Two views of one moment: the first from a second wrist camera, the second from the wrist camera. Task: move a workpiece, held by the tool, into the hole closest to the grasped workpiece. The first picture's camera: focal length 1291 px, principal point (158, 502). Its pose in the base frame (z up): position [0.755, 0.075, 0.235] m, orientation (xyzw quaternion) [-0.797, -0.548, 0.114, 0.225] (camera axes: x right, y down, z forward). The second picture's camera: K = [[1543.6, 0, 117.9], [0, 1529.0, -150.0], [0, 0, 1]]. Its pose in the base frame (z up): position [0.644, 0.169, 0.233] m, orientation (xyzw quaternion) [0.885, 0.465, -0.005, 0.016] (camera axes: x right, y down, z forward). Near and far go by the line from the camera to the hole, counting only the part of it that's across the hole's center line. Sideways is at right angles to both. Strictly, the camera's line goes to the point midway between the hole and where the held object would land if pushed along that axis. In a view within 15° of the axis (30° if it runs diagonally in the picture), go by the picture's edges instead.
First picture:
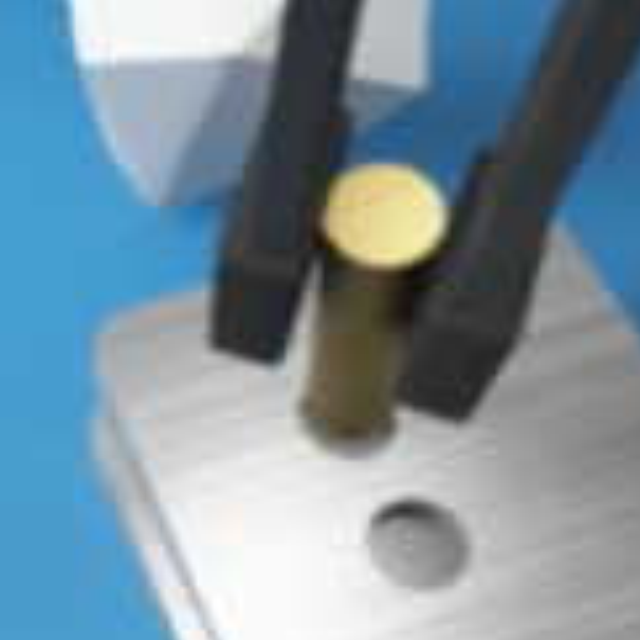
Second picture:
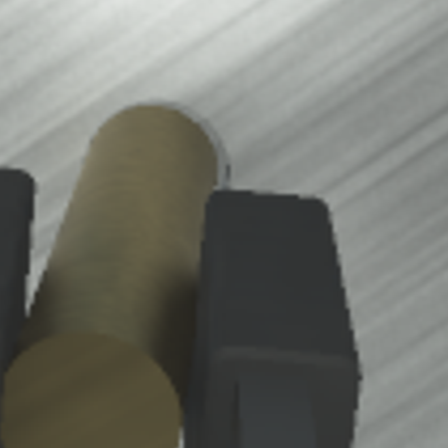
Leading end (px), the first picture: (349, 401)
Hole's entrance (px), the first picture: (347, 416)
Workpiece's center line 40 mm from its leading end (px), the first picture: (376, 248)
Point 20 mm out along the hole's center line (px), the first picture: (376, 335)
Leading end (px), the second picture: (152, 167)
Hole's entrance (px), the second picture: (156, 172)
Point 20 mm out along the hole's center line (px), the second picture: (156, 224)
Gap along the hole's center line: 2.4 mm
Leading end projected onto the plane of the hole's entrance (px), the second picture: (152, 161)
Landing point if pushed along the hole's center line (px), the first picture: (346, 410)
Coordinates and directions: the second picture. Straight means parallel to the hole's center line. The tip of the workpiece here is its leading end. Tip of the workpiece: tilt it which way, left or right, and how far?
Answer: 5° to the left
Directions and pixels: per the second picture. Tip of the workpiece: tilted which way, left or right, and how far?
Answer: 5° to the right
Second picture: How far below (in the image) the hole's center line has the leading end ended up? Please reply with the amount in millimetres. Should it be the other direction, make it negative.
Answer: -1.1
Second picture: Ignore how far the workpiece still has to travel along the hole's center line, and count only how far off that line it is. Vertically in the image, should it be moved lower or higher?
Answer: Lower
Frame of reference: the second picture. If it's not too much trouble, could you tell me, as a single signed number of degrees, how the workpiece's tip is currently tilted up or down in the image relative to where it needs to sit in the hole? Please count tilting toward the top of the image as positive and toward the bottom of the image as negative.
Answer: +9°
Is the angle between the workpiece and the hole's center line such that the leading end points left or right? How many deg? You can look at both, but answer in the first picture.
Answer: Right, 4 degrees
